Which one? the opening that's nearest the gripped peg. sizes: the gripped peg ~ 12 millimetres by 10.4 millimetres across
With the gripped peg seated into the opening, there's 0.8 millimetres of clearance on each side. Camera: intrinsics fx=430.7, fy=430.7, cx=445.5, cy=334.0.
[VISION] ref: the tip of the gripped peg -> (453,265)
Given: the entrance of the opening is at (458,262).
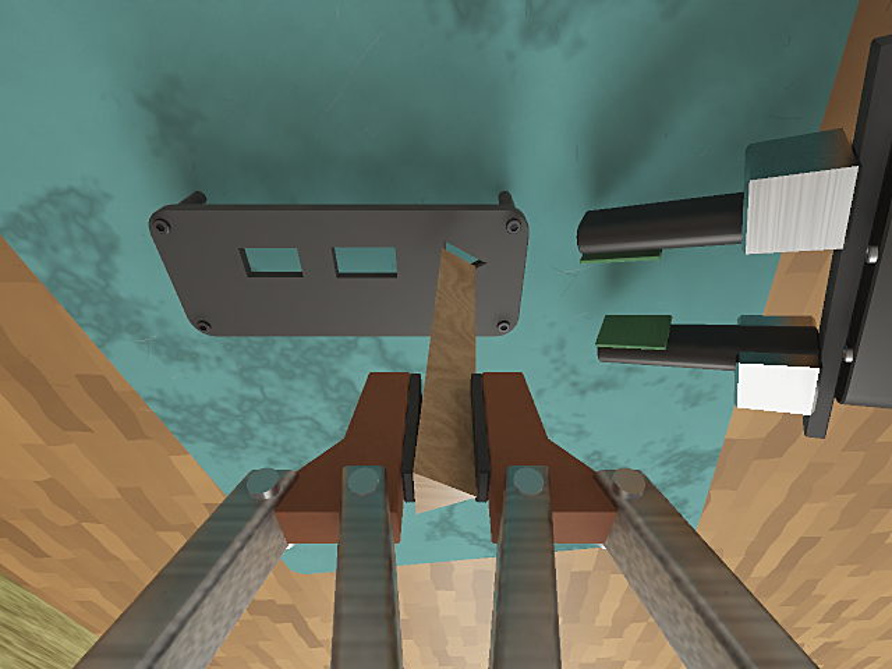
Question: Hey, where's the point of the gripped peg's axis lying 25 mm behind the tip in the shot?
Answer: (449,309)
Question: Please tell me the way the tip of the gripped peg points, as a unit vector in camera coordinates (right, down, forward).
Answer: [0.05, -0.60, 0.80]
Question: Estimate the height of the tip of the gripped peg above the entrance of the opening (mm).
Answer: 9.0 mm
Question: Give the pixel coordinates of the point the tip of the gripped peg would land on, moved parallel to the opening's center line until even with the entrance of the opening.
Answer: (452,252)
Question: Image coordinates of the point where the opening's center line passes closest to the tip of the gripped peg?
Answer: (459,276)
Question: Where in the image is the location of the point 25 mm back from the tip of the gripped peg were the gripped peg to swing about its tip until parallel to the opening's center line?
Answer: (454,309)
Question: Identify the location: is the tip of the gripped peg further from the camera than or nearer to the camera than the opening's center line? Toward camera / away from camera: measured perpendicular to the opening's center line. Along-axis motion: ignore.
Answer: Nearer
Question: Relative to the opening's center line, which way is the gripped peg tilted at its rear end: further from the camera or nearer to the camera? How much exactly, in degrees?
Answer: 0 degrees
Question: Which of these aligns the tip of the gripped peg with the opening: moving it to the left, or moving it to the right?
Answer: Right
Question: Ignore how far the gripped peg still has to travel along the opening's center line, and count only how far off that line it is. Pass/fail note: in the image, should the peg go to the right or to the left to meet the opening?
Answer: To the right
